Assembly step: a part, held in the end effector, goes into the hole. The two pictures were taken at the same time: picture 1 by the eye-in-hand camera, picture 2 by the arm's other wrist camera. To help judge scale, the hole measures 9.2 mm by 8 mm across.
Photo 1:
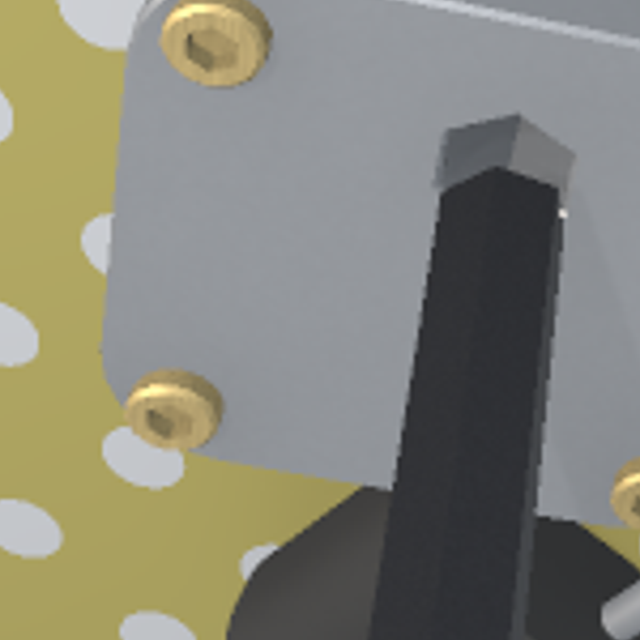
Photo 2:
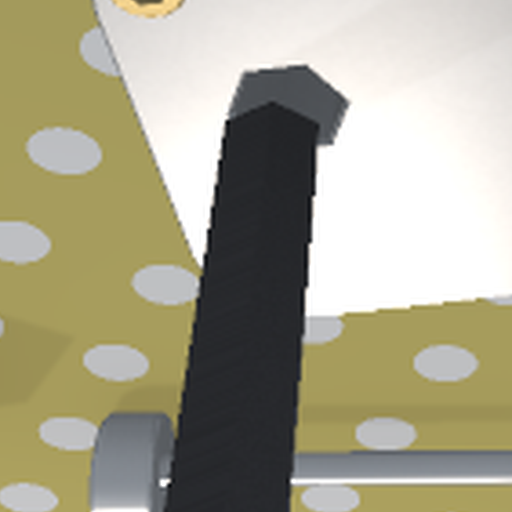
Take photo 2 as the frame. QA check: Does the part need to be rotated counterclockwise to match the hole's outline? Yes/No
No

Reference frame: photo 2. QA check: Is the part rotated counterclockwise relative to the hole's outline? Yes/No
Yes

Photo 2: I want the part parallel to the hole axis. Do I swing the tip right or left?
Right

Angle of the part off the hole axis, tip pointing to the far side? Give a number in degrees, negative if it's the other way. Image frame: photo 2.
6

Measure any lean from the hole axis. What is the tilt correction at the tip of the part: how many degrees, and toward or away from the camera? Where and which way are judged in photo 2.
6° toward the camera
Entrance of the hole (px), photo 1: [505, 173]
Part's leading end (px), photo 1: [503, 208]
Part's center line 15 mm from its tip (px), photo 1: [477, 408]
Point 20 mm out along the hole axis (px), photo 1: [449, 408]
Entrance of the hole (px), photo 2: [288, 109]
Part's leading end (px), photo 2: [271, 141]
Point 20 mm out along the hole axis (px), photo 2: [243, 311]
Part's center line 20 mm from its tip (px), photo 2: [249, 334]
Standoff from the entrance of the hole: 0.4 cm
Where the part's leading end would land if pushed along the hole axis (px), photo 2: [279, 106]
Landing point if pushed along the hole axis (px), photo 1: [513, 167]
